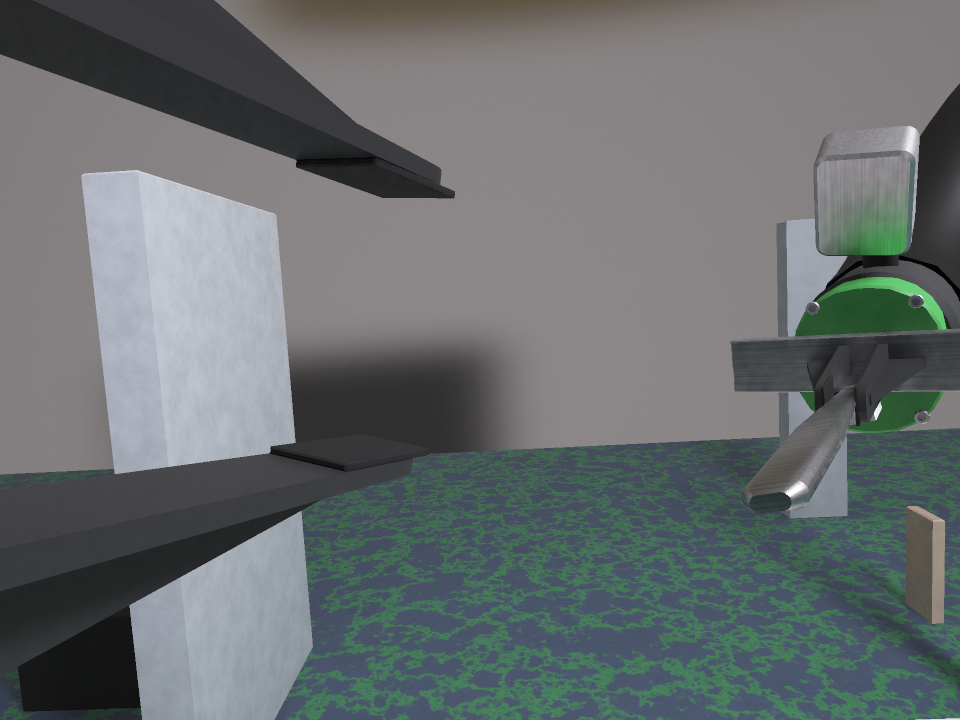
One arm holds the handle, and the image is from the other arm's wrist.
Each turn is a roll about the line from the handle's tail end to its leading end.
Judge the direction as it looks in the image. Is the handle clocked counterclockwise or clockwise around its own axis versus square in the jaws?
Counterclockwise

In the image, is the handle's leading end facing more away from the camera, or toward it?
Toward

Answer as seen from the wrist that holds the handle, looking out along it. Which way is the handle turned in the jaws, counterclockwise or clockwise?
Clockwise

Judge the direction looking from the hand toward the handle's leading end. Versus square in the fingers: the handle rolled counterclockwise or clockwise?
Clockwise
